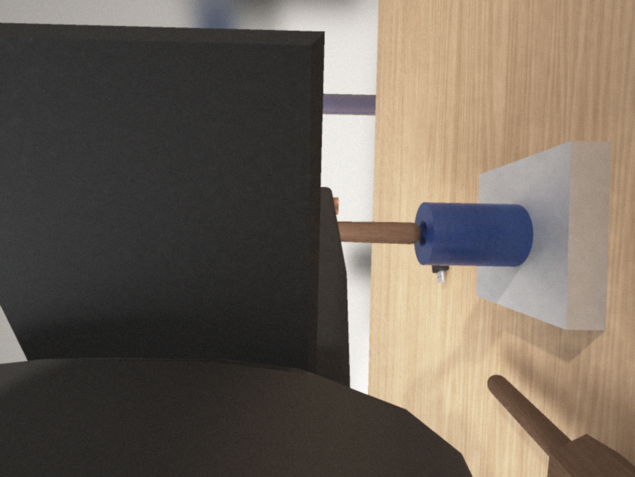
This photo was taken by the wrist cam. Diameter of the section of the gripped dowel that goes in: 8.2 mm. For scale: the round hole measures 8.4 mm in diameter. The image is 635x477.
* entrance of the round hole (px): (422, 233)
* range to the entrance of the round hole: 13.0 cm
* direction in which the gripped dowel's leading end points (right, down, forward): [0.94, 0.03, -0.35]
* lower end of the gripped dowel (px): (421, 233)
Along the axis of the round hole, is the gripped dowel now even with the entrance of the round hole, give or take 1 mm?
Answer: yes
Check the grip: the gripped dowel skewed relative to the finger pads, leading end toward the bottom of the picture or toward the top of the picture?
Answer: up
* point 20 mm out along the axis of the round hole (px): (368, 232)
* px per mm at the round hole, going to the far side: 0.9
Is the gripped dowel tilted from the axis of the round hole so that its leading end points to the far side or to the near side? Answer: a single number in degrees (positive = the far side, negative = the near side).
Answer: -21
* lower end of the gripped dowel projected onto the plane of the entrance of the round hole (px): (422, 233)
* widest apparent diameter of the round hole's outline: 23 px
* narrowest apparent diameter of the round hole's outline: 7 px
